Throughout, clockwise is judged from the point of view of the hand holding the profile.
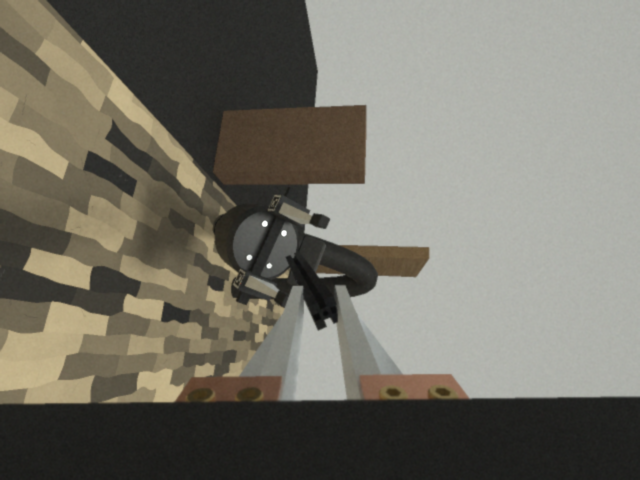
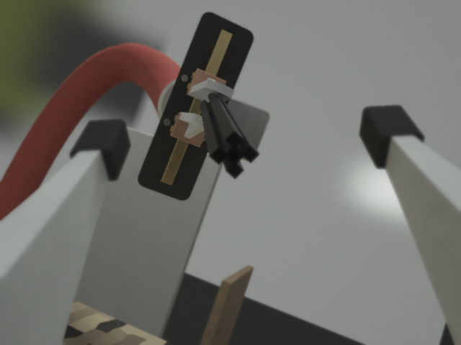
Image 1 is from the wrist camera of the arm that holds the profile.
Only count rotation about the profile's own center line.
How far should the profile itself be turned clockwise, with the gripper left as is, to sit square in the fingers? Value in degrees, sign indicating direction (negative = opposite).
19.8

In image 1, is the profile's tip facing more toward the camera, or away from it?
Away

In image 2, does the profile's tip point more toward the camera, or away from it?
Toward

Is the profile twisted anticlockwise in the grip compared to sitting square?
Yes
